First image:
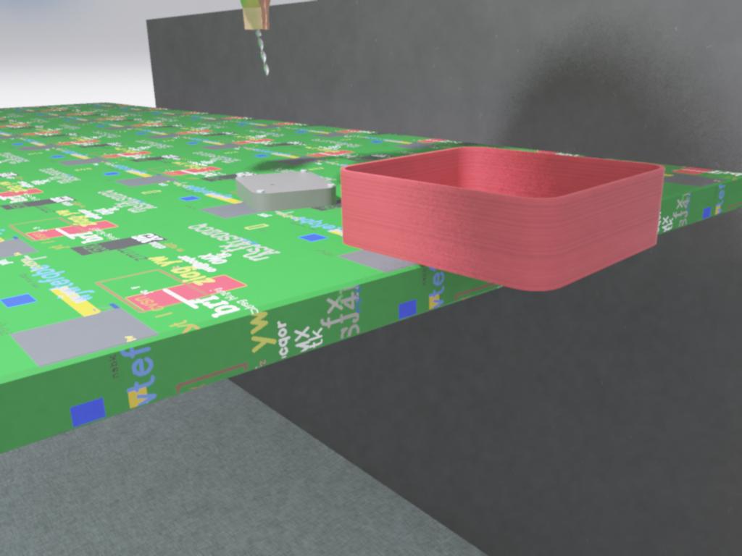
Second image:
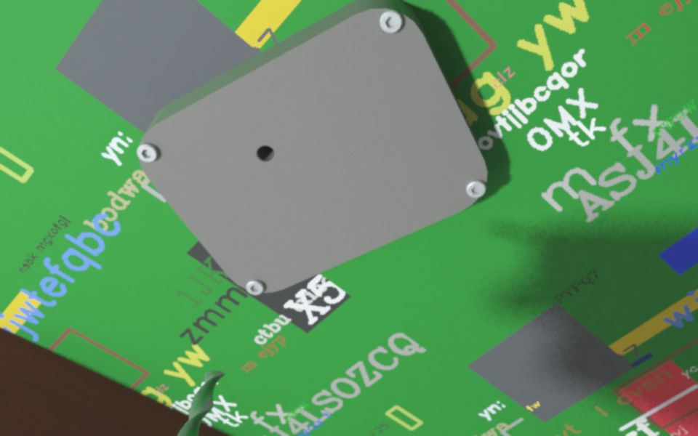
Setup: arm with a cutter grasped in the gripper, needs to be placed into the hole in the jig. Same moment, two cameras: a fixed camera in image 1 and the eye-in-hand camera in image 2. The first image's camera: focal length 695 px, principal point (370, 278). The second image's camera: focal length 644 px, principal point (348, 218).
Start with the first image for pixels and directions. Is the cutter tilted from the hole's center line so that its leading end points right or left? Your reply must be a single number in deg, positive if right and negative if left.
9

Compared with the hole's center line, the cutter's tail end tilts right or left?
left
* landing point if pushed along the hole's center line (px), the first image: (274, 184)
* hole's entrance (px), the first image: (273, 184)
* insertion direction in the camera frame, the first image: [0.02, 0.95, 0.31]
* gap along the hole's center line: 81.0 mm
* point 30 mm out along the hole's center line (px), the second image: (252, 212)
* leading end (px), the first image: (267, 75)
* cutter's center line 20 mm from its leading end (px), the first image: (261, 47)

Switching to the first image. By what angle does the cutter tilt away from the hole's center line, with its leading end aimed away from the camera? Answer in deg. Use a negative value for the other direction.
2

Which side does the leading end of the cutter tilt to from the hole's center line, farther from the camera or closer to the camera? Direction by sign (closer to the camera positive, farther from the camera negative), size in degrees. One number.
-2
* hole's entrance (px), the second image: (265, 154)
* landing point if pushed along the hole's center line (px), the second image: (266, 156)
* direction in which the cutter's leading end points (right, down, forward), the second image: [0.07, -0.41, 0.91]

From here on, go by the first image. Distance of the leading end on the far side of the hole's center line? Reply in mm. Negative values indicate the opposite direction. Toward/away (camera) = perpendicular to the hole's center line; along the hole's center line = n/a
-0.2
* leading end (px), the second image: (215, 374)
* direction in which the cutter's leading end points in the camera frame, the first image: [0.17, 0.92, 0.35]
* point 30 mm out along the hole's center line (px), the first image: (270, 145)
